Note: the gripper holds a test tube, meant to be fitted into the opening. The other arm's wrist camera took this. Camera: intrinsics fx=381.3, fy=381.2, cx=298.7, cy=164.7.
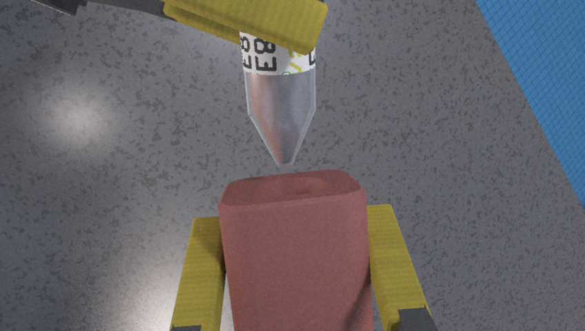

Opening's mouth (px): (290, 186)
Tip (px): (284, 163)
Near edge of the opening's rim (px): (291, 195)
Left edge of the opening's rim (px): (253, 189)
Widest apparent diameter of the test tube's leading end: 16 px
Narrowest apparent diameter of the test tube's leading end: 7 px
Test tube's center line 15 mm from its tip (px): (281, 98)
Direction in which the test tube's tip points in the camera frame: [0.03, 0.89, 0.46]
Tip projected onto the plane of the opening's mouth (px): (286, 183)
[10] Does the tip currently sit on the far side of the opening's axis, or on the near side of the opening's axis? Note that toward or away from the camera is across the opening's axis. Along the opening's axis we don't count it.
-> Far side
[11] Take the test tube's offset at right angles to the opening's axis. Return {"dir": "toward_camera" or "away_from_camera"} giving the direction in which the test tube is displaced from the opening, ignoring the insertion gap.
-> {"dir": "away_from_camera"}
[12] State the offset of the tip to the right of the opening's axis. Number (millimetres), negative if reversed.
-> -1
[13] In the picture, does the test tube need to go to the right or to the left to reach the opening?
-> It needs to go to the right.
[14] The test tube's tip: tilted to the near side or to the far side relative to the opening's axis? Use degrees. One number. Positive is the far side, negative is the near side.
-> 17
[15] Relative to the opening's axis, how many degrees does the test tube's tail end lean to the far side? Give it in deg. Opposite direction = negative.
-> -17
